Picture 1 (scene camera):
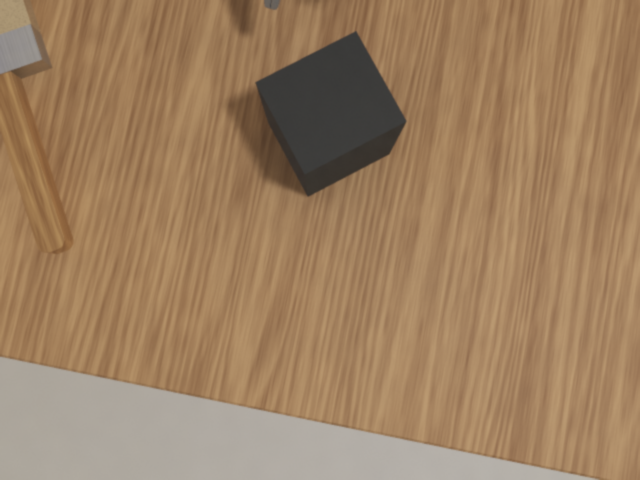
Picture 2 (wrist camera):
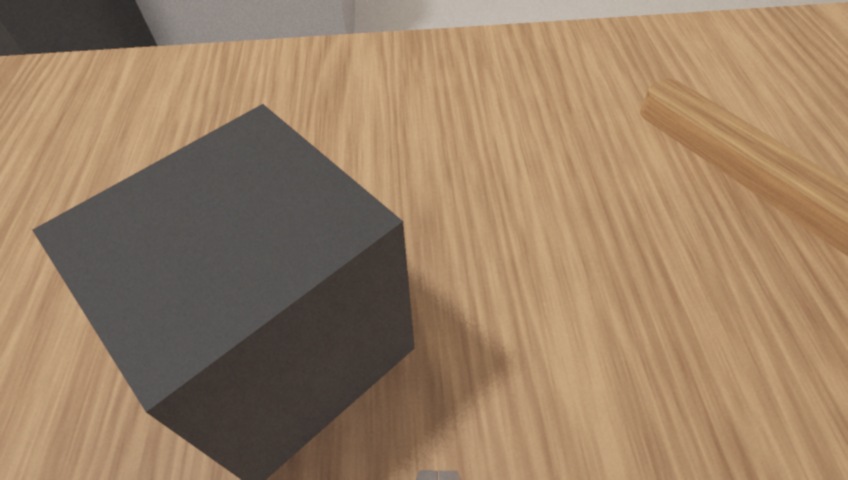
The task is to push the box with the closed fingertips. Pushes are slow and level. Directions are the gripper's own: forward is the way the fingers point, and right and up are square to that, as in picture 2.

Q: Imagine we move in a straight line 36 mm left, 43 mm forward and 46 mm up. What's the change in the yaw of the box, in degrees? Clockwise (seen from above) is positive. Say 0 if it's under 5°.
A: -32

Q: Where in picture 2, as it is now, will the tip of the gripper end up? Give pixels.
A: [300, 220]
